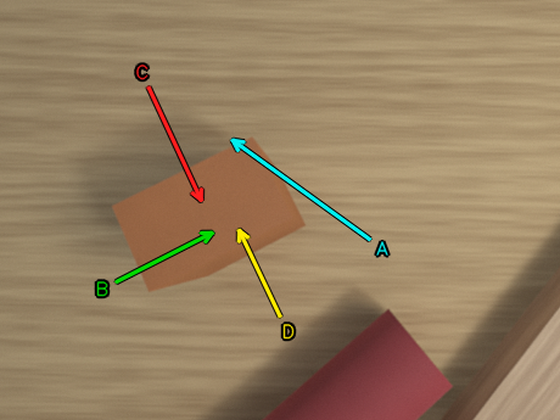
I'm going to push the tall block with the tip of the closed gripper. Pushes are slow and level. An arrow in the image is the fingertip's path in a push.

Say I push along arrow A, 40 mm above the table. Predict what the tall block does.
It slides, and turns counterclockwise by about 60° (seen from above).
